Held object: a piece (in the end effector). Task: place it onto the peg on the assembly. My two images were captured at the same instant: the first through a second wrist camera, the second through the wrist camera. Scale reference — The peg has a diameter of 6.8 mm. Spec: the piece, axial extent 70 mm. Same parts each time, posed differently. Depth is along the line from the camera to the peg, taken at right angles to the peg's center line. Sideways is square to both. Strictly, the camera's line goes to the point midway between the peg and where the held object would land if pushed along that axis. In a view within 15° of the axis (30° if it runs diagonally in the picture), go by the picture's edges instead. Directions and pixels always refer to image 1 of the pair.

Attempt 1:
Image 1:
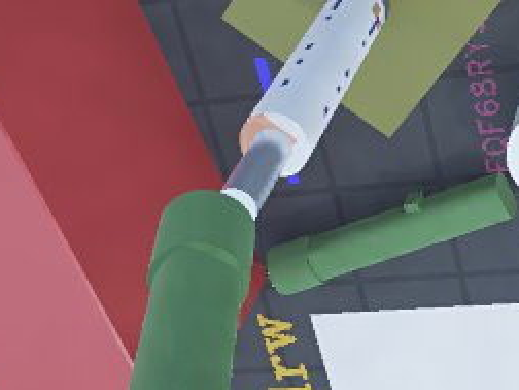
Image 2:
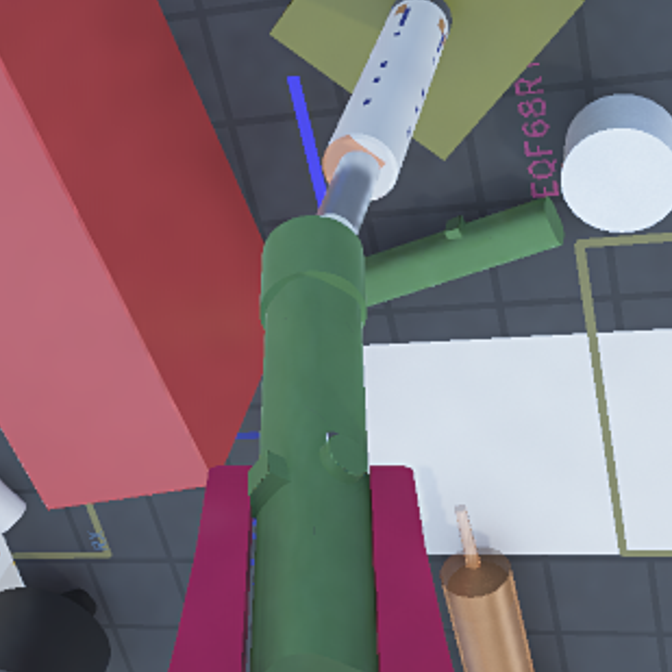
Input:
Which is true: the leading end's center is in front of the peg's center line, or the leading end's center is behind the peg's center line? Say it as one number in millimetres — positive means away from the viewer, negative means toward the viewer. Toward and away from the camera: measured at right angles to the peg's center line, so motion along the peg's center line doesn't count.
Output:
-2.3
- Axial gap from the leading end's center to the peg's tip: 10.8 mm

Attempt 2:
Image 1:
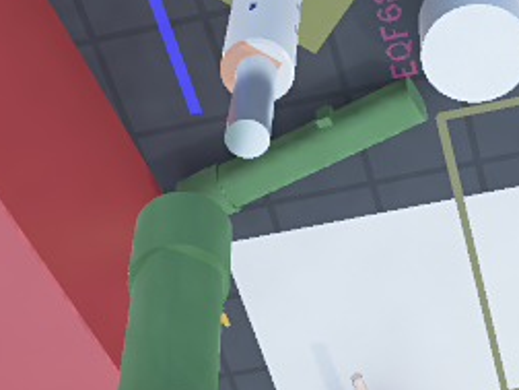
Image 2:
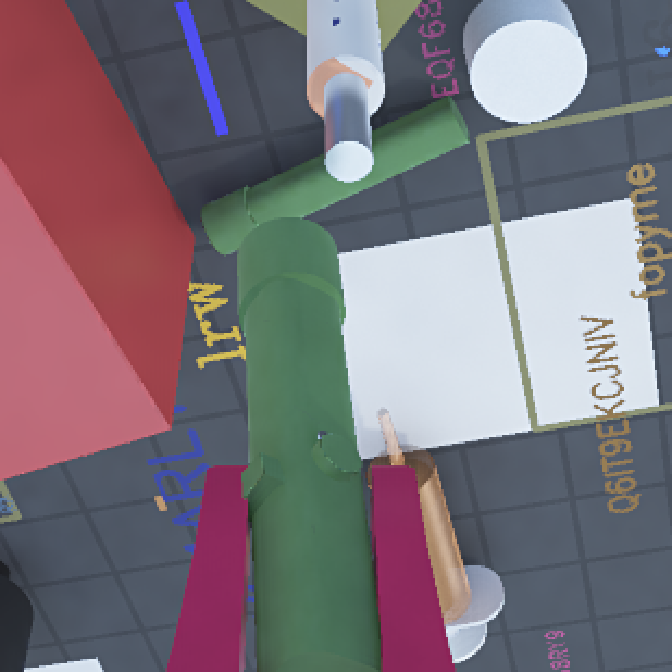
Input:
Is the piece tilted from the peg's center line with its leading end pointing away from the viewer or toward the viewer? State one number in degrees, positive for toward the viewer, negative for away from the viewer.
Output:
-1
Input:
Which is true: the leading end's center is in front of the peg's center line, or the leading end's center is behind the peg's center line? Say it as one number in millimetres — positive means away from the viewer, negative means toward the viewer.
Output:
9.5
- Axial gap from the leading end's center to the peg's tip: 12.4 mm
